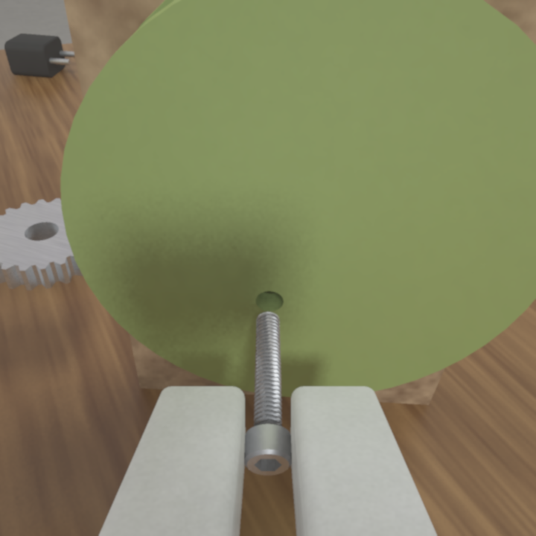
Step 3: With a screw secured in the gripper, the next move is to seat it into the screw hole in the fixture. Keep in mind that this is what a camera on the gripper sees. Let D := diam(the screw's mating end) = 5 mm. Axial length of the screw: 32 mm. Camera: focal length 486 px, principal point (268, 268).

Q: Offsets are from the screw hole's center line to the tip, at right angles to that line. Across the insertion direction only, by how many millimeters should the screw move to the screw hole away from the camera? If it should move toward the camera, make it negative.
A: -2 mm
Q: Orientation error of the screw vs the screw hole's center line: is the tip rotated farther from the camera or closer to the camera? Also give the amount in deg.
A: 0°
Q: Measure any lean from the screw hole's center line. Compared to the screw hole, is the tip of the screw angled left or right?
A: Left.
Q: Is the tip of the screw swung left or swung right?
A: It's swung left.
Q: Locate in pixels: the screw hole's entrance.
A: (269, 301)
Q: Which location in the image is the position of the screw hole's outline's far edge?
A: (269, 311)
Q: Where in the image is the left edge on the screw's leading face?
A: (256, 318)
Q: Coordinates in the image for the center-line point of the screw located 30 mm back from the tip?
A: (268, 451)
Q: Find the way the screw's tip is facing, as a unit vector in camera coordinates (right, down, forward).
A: [0.00, -0.64, 0.77]
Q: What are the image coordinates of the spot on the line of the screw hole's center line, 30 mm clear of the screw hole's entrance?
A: (263, 425)
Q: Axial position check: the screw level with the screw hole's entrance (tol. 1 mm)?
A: no
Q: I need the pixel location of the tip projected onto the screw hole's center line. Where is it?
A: (269, 313)
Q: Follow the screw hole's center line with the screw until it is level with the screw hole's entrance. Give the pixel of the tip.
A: (268, 307)
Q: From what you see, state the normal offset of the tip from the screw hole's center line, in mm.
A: 2 mm
